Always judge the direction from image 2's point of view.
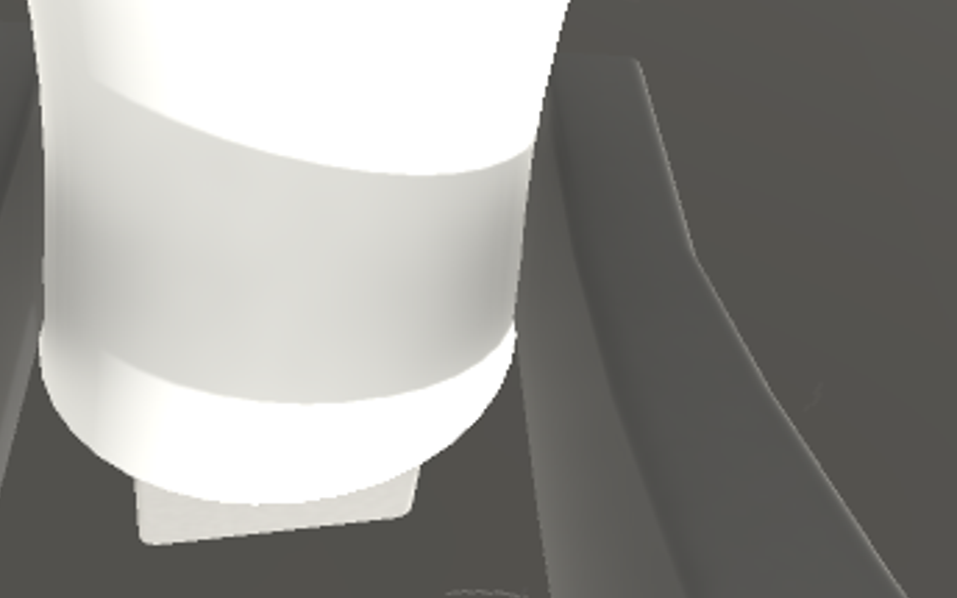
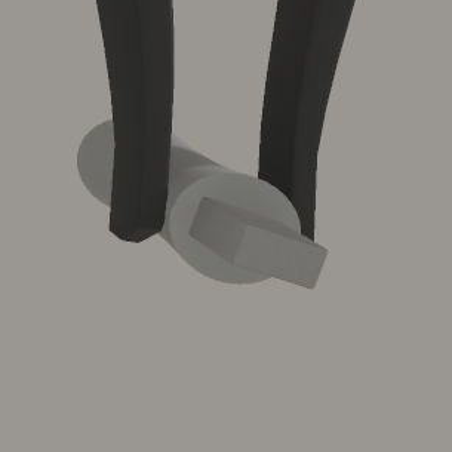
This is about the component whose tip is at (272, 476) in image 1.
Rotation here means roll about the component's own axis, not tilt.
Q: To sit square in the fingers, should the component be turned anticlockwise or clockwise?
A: anticlockwise
